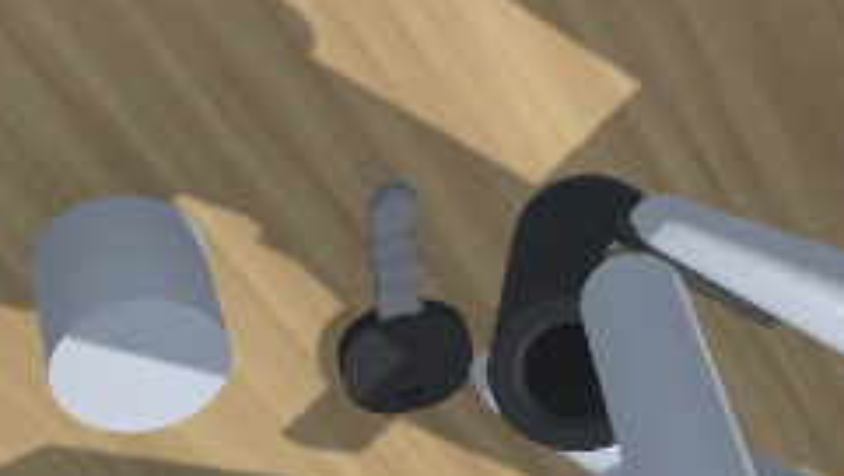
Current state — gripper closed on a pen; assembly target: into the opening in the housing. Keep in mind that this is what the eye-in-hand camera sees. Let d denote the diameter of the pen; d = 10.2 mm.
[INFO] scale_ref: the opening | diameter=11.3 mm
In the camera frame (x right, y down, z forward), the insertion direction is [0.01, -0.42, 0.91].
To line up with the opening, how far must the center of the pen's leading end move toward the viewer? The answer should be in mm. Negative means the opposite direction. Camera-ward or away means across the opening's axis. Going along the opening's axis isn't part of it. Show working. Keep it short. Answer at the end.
Leading end at (615, 246), opening at (575, 374)
Gap along the axis ≈ 0.2 mm
Pushed straight in, it lands at (615, 245)
Its miss has a component of 132.5 px toward the viewer
Scale that way ≈ 8.91 px/mm
Offset = 132.5 / 8.91 = 14.9 mm
Answer: -14.9

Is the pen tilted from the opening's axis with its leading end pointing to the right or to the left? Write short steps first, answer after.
Leading end at (615, 246)
50 mm back along its center line: (687, 469)
If it were straight, that would be at (593, 472)
The difference has a component of 94.0 px to the right
At about 12.06 px/mm, that's 94.0 / 12.06 = 7.8 mm
Its tail end leans asin(7.8 / 50) = 9° that way, so its leading end points to the left
Answer: left
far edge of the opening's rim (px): (570, 423)
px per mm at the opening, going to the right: 9.6
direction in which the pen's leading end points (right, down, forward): [-0.15, -0.41, 0.90]
